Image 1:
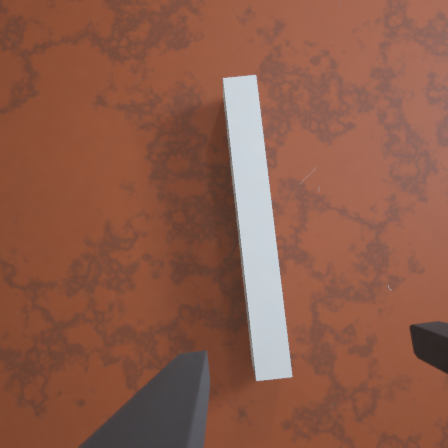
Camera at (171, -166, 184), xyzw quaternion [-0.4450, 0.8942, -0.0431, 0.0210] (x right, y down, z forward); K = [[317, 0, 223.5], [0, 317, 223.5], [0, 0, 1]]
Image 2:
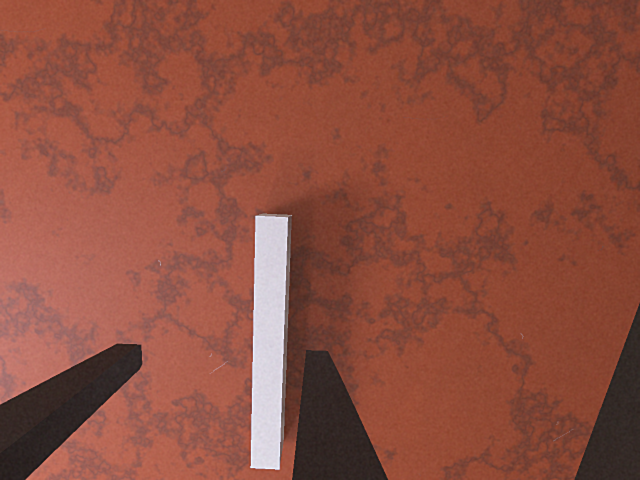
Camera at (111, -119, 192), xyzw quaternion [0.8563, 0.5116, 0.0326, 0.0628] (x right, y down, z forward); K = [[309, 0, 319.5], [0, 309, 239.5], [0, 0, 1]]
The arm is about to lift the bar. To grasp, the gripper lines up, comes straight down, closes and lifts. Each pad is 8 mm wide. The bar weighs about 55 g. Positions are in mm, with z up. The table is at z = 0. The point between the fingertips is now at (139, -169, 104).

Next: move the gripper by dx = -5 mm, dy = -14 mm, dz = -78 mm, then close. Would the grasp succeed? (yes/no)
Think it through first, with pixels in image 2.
Open fingertips: (196, 286) and (286, 289)
Their height above the table: 27 mm
Way in: clear.
Between the pads: nothing. They close 5 mm short of it.
Answer: no

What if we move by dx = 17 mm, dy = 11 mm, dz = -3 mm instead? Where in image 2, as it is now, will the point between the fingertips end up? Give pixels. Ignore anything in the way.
(285, 381)

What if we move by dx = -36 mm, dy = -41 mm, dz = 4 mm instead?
(32, 322)

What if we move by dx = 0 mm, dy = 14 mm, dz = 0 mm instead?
(263, 337)

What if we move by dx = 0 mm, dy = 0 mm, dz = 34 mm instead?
(168, 447)
